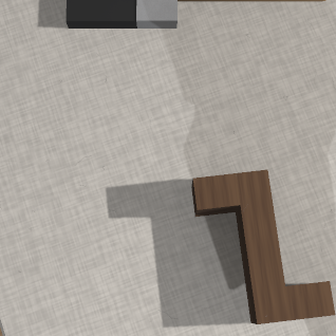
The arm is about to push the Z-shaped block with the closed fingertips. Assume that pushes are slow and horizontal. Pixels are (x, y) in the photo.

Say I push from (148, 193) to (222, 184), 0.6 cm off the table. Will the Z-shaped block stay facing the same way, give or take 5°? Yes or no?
No
